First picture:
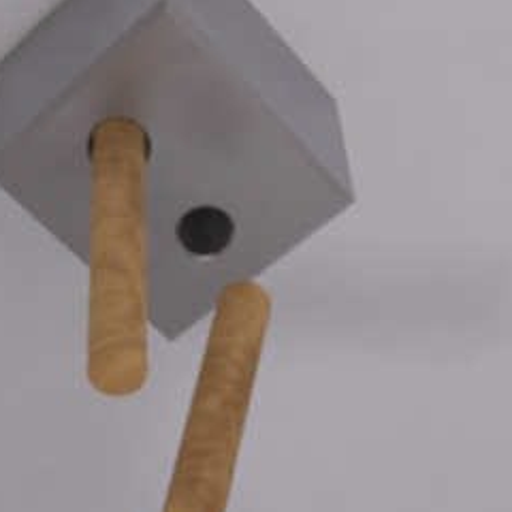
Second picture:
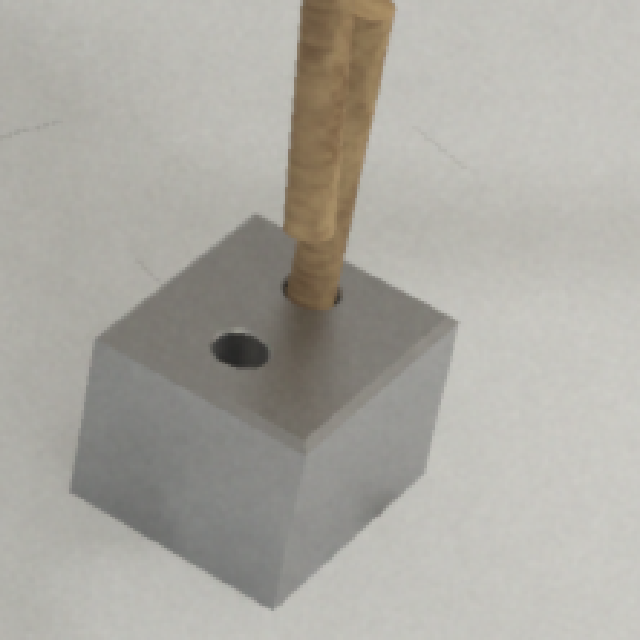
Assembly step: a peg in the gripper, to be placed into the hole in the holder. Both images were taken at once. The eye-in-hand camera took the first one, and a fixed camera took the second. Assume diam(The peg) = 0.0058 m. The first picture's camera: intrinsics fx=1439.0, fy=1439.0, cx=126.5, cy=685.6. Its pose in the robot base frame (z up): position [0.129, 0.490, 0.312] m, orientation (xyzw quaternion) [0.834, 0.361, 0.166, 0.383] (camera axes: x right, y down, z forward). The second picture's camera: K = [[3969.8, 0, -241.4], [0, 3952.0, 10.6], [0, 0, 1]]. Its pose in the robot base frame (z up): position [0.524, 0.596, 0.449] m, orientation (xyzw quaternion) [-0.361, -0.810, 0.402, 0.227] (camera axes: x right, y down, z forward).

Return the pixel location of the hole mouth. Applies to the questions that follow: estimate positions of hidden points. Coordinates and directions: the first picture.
x=205, y=233
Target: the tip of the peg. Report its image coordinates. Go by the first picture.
x=244, y=303
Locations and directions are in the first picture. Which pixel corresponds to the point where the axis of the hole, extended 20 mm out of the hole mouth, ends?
x=211, y=333
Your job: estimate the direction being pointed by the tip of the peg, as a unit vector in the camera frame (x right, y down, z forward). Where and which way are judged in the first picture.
[0.20, -0.77, 0.61]
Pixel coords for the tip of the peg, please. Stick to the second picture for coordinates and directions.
x=308, y=230
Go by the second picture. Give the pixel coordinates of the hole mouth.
x=241, y=348
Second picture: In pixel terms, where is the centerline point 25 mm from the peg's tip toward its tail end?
x=325, y=26
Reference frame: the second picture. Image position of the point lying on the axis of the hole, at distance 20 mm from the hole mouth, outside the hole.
x=267, y=212
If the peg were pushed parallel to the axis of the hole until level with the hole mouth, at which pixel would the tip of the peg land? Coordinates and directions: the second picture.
x=281, y=366
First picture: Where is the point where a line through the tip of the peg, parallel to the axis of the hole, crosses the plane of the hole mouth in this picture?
x=235, y=202
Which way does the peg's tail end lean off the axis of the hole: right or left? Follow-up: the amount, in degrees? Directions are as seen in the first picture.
Left, 12 degrees
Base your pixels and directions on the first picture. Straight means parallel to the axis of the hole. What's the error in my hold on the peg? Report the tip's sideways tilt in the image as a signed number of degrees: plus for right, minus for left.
12°
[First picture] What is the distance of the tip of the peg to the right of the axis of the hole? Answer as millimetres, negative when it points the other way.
3.8
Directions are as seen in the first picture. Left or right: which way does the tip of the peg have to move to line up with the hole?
Left
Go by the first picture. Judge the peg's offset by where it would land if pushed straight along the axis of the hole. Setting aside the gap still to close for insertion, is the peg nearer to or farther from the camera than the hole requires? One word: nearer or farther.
nearer
